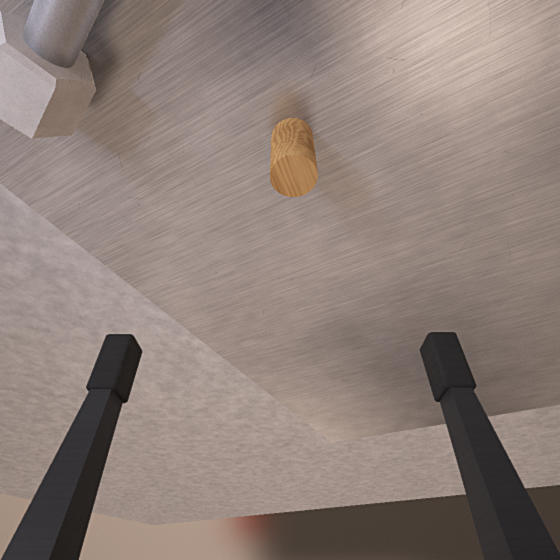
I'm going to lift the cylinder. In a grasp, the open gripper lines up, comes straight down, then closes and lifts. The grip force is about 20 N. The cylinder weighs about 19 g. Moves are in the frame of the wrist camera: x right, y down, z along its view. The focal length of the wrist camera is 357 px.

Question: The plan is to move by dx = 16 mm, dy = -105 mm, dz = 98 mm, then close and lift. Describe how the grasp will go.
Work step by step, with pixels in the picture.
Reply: Open fingertips: (222, 154) and (386, 152)
Their height above the table: 22 mm
Way in: clear.
The fingers overlap it by 26 mm from their tips.
Width at the pads: 28 mm
Once gripped, the pads press on it head-on.
Weight: about 19 g
Center of mass: (292, 156), 1 mm horizontally from the middle of where it's gripped
The pads can hold that.
Answer: It's held firmly, and lifts cleanly.
